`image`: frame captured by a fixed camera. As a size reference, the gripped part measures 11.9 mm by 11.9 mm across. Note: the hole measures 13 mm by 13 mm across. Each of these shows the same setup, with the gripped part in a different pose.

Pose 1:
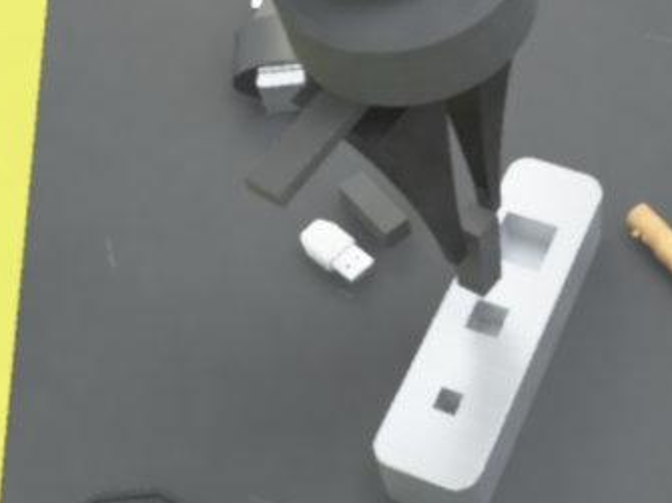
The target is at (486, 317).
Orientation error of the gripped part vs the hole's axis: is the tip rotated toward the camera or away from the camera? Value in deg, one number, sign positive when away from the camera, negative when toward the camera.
-9
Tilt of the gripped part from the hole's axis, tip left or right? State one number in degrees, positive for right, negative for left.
-1
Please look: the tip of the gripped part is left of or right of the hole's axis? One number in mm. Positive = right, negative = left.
-1
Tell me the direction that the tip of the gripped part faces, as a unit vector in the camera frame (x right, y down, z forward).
[0.02, 0.76, 0.65]

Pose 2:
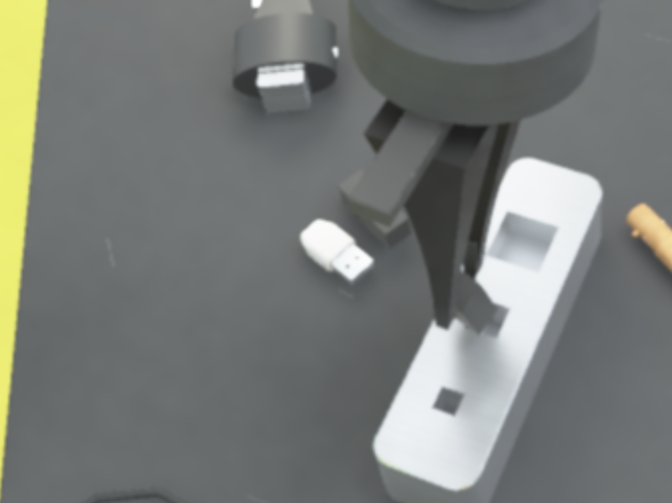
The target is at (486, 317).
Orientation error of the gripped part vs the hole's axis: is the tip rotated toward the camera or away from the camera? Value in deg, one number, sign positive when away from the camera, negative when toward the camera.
13
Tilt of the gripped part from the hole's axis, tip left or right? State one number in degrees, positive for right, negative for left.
9
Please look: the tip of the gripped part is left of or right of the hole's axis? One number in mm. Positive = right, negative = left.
-4
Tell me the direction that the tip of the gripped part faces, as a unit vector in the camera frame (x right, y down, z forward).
[0.14, 0.42, 0.90]

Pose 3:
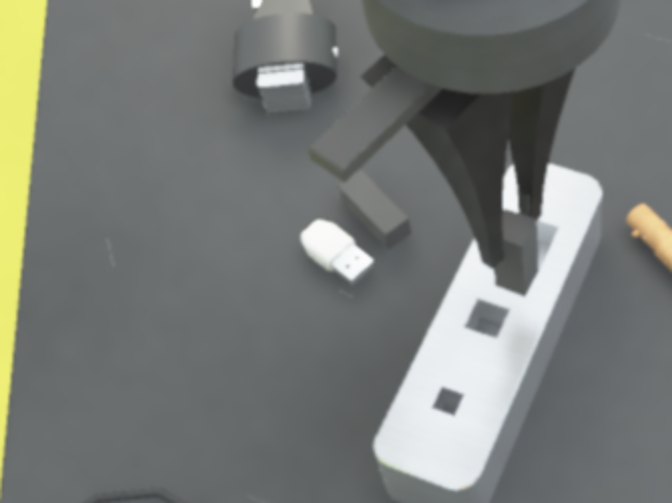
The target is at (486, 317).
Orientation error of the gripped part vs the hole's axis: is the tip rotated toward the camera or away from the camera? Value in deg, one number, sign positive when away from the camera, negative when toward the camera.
-1
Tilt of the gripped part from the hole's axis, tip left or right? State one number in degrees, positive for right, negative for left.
0
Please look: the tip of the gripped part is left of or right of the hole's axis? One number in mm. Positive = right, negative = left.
12
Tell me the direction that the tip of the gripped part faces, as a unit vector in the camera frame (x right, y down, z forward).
[0.02, 0.65, 0.76]

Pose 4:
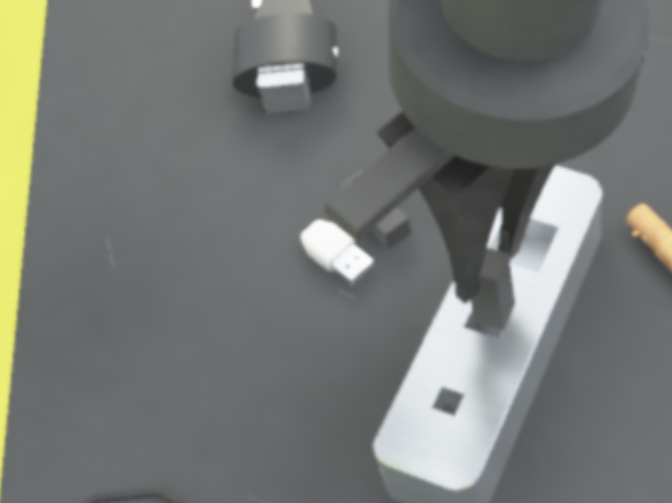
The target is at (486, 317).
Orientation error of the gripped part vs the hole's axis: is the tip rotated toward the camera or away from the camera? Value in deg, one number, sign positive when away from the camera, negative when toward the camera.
-3
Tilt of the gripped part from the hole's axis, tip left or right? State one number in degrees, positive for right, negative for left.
1
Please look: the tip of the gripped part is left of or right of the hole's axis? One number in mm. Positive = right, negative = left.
3
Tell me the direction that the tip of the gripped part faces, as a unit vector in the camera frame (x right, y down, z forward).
[0.05, 0.67, 0.74]

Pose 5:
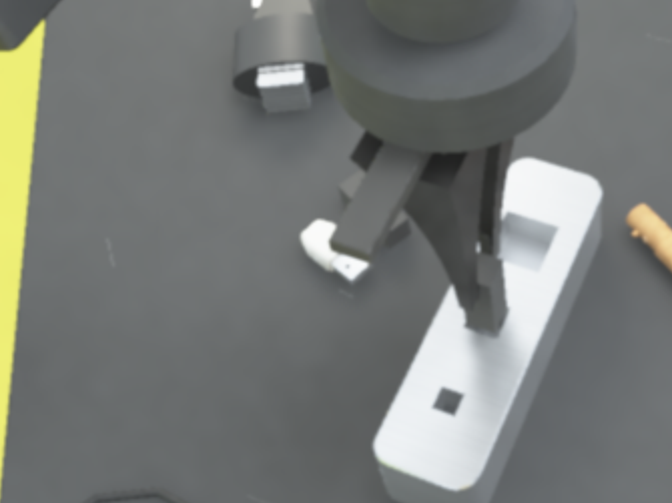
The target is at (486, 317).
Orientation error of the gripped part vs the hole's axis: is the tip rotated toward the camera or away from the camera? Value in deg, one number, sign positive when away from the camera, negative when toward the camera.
0
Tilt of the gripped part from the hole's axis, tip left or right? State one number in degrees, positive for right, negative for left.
0
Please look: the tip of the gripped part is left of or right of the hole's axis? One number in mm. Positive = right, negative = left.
0
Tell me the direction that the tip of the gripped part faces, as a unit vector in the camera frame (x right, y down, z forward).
[0.02, 0.64, 0.77]

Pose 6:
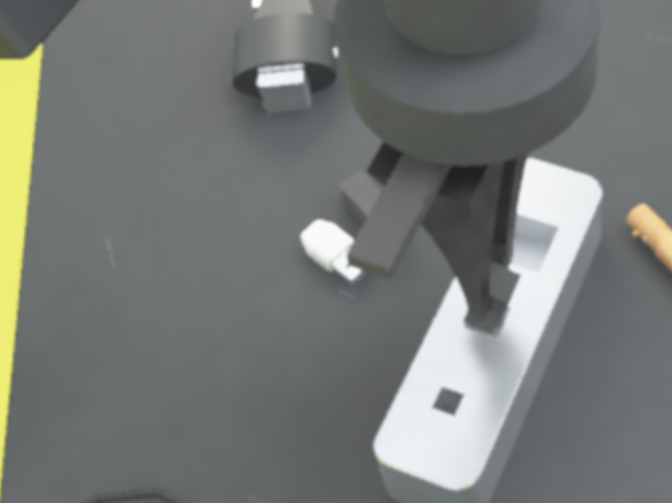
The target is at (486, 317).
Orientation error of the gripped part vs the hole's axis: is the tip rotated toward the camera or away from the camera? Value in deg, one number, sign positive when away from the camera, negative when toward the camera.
11
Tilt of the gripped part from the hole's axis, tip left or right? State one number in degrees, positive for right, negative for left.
-12
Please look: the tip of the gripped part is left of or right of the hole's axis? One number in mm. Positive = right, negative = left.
-1
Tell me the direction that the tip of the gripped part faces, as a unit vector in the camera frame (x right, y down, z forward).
[-0.21, 0.49, 0.84]

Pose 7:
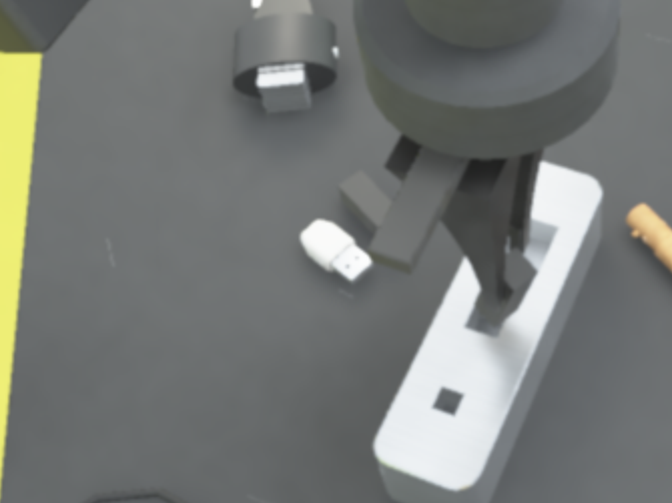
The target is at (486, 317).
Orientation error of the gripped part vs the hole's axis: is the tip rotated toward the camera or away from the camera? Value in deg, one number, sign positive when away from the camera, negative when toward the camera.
7
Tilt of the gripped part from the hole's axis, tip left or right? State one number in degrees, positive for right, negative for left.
-14
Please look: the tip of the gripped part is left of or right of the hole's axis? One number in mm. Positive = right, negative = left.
4
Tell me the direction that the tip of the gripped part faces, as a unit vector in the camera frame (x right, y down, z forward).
[-0.23, 0.55, 0.80]

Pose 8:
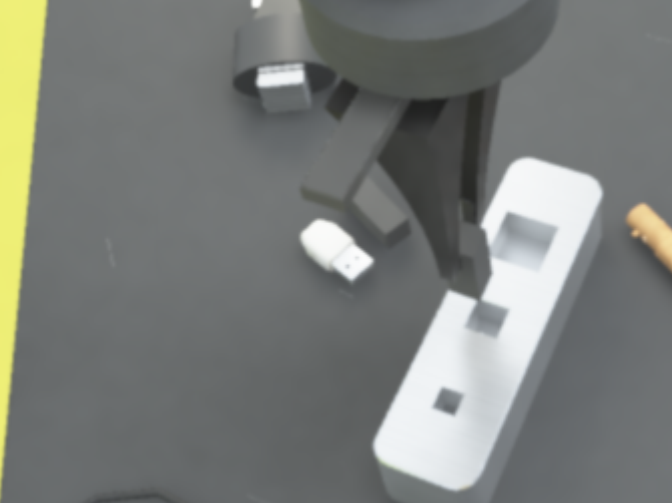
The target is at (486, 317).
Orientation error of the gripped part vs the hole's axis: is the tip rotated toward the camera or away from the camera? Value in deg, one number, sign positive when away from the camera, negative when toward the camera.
3
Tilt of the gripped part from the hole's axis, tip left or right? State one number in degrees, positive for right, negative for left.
1
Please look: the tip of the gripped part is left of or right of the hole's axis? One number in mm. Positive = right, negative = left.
-4
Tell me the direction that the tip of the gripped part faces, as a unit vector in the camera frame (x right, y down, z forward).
[0.04, 0.60, 0.80]
